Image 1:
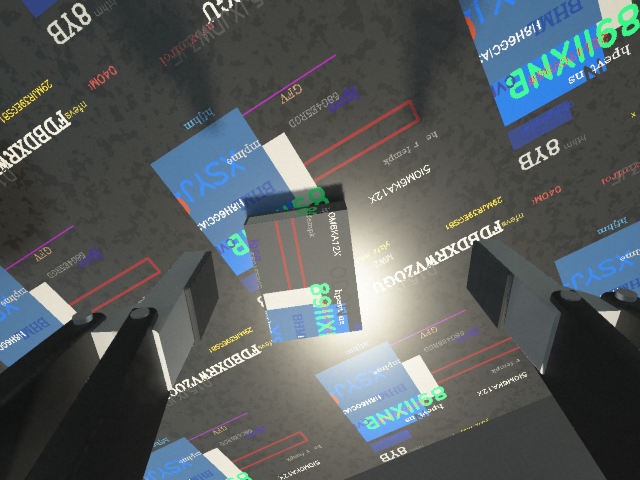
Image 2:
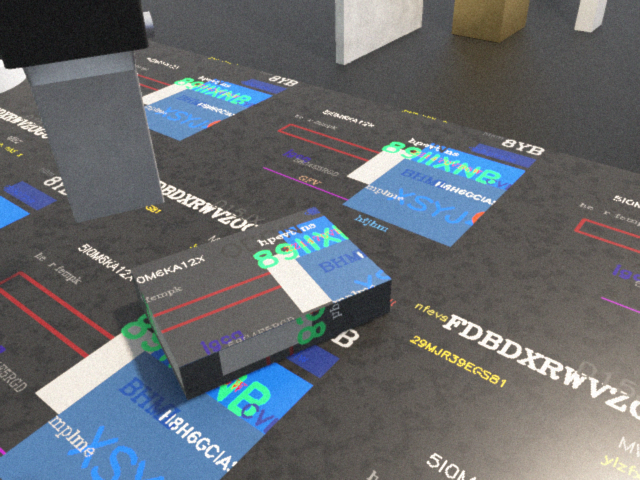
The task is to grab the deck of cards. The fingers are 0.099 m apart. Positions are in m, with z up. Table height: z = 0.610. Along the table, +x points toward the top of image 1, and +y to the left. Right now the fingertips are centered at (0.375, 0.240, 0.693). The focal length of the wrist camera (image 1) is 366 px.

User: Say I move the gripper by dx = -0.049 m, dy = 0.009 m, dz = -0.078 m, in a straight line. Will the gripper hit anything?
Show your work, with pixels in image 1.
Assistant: Path of the gripper's tip: (342, 269) to (316, 280)
Height above the table: 0.083 m to 0.005 m
Nothing is in the way.
Answer: No.

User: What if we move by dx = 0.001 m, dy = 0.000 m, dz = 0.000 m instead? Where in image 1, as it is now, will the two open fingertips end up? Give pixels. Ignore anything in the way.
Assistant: (215, 273) and (469, 263)

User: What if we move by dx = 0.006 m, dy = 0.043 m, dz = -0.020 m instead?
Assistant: (122, 241) and (353, 232)

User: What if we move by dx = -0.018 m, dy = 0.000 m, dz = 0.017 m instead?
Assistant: (209, 342) and (479, 331)

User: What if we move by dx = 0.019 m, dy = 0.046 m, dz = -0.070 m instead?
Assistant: (156, 181) and (339, 174)

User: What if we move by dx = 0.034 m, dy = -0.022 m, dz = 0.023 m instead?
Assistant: (258, 209) and (591, 196)

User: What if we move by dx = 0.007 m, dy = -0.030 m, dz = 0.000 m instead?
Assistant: (291, 257) and (548, 247)

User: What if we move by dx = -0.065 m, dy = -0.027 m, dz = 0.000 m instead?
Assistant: (291, 399) and (505, 389)
